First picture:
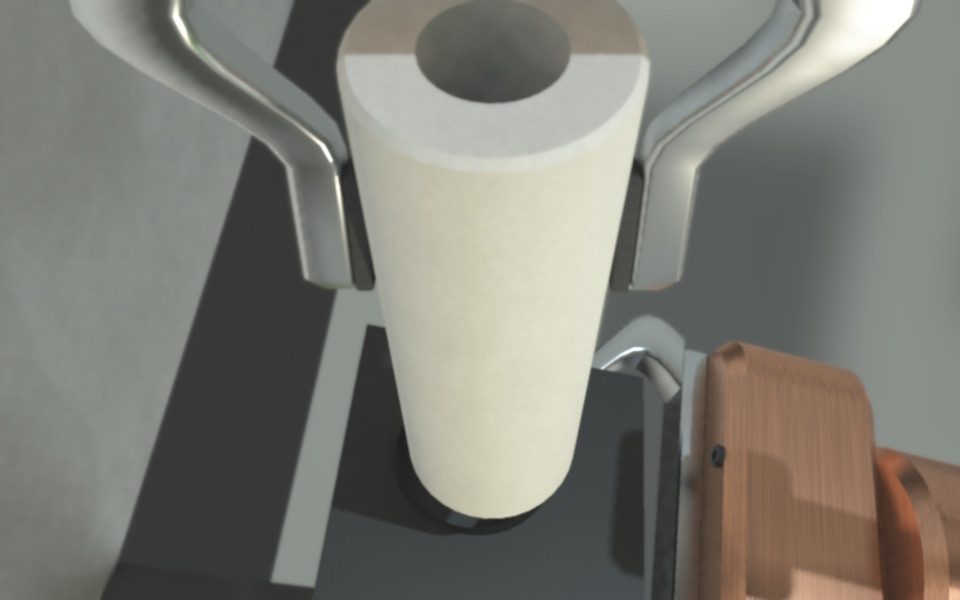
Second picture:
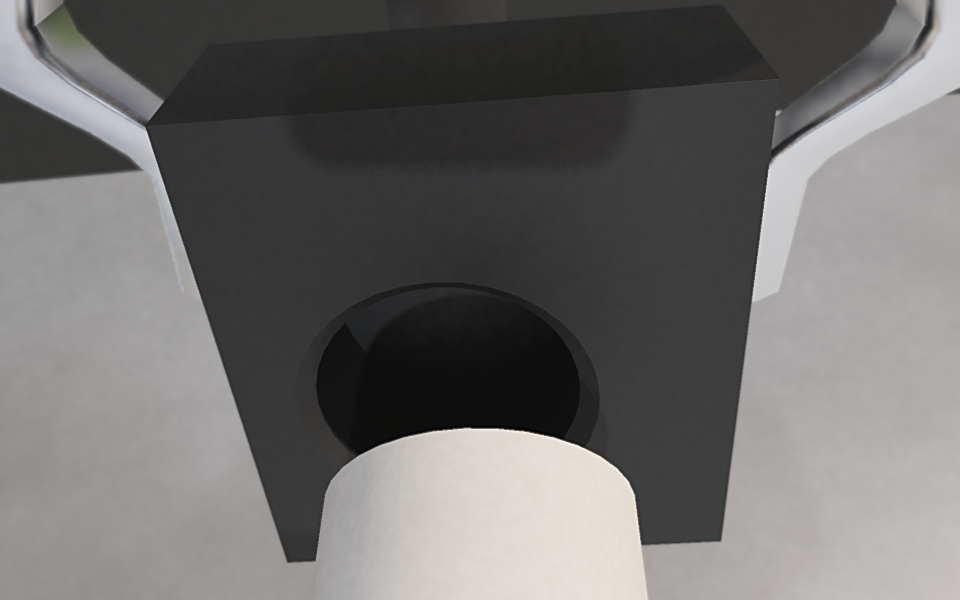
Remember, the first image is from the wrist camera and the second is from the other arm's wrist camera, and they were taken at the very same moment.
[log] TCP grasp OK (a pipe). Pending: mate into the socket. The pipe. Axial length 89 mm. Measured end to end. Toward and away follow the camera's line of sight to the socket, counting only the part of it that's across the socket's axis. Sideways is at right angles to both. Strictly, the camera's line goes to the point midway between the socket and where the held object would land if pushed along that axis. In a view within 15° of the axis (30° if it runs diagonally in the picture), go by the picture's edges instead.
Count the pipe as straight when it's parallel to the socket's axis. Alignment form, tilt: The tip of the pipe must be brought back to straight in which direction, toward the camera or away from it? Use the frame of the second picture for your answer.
The tip must be brought back 13° away from the camera.
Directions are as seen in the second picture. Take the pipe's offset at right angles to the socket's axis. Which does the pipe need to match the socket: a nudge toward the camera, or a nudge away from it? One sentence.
It needs a nudge away from the camera.
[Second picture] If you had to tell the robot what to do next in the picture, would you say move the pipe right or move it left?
I'd say move it left.
